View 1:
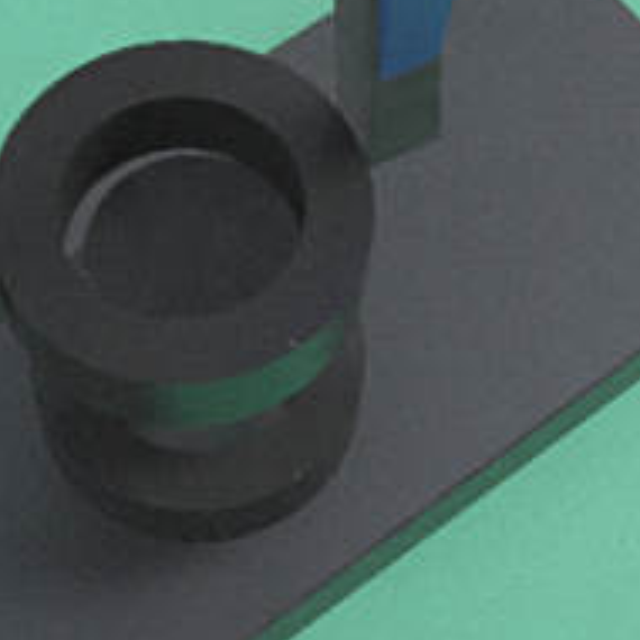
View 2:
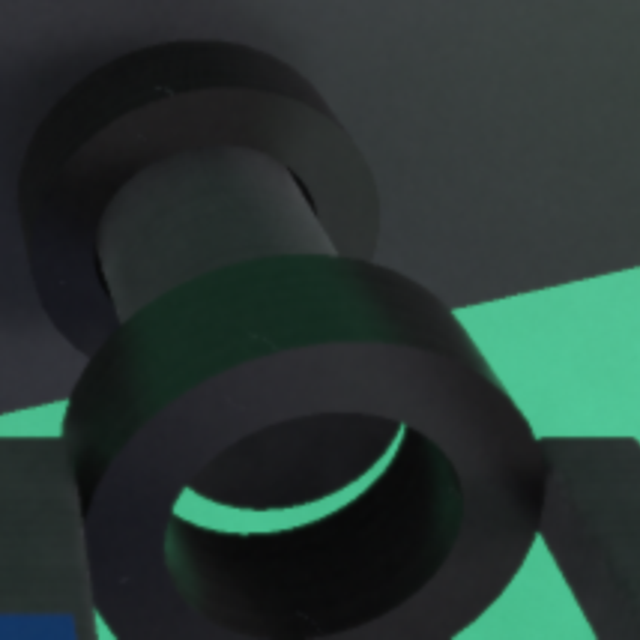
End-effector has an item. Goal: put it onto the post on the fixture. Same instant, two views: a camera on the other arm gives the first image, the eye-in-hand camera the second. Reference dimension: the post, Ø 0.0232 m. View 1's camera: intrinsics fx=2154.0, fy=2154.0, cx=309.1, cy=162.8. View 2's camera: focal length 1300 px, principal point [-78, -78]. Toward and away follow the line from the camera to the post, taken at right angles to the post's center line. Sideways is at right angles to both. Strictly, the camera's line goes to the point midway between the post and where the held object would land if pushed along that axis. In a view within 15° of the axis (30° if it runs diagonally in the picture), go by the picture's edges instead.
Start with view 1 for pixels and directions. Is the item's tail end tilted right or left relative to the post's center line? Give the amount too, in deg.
0 degrees

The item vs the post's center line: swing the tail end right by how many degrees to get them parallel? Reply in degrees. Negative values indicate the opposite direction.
0

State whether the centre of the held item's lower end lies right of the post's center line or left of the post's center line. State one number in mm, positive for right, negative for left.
-1.2

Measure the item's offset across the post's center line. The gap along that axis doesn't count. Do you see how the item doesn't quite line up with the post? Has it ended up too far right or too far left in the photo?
It's ended up too far left.

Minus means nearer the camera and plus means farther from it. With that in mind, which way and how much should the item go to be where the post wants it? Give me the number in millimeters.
+1.0 mm

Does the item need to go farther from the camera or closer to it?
Farther from the camera, by 1.0 mm.
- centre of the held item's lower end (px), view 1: [183, 254]
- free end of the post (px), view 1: [194, 251]
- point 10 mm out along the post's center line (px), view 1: [192, 206]
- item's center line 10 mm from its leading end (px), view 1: [181, 210]
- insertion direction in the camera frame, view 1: [-0.03, 0.48, 0.88]
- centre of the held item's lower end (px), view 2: [271, 429]
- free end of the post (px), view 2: [282, 414]
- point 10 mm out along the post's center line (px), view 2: [321, 500]
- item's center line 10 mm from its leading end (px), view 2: [309, 518]
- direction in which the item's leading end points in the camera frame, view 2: [-0.07, -0.38, 0.92]
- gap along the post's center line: 1.3 mm
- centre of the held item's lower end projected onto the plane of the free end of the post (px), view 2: [266, 419]
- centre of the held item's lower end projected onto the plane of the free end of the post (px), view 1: [183, 260]
